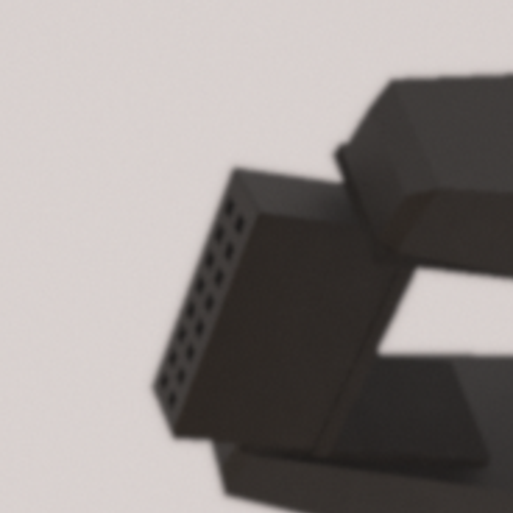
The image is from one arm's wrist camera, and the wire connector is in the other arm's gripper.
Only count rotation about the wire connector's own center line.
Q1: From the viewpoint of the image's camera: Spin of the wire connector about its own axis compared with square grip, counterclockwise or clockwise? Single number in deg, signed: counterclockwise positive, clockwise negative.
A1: 14

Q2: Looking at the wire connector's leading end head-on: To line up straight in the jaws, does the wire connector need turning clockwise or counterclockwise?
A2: Clockwise

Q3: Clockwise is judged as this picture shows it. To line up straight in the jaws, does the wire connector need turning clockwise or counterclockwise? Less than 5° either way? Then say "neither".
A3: Clockwise
